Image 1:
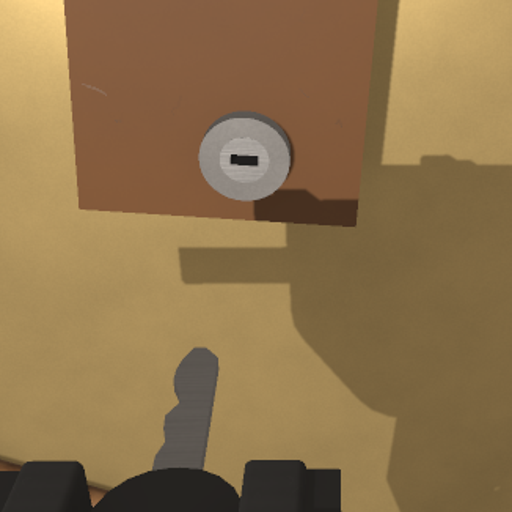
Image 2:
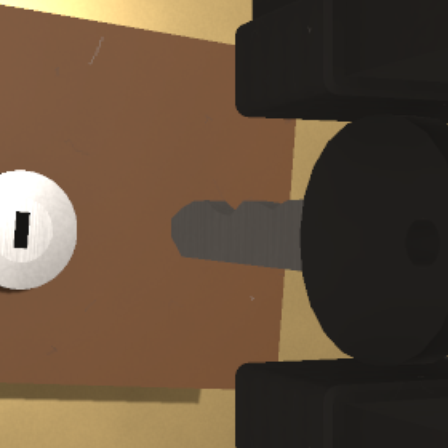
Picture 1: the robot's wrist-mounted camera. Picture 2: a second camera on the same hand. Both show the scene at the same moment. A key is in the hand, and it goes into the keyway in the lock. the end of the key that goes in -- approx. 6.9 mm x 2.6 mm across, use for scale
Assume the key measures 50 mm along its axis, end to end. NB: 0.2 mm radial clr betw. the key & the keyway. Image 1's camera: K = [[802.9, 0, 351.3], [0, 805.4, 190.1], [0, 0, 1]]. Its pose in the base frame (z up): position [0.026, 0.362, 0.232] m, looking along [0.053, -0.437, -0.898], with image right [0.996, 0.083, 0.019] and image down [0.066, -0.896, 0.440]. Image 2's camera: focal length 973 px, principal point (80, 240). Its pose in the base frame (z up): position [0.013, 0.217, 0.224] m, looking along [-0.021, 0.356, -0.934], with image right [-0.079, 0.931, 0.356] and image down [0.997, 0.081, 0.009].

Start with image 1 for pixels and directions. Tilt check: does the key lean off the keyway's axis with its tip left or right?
Left

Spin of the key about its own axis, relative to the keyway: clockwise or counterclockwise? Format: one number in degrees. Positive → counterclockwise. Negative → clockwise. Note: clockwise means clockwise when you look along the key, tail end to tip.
+5

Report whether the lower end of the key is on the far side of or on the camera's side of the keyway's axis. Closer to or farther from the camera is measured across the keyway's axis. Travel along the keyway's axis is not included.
Far side

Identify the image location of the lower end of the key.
(200, 353)

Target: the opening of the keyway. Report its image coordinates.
(244, 160)

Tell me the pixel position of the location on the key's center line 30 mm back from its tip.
(175, 482)

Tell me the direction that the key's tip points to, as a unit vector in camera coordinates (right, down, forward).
[-0.05, -0.44, 0.90]

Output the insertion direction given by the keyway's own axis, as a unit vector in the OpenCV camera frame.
[-0.02, -0.44, 0.90]

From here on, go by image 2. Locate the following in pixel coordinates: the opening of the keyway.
(21, 230)

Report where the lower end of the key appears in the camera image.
(180, 227)

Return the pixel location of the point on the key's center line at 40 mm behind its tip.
(391, 240)

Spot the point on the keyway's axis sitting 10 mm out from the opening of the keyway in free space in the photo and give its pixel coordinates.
(37, 229)

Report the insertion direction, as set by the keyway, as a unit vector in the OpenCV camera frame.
[-0.36, -0.01, 0.93]

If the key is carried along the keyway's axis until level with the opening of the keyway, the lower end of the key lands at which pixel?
(5, 228)

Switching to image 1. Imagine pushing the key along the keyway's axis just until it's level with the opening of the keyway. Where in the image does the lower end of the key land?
(244, 172)
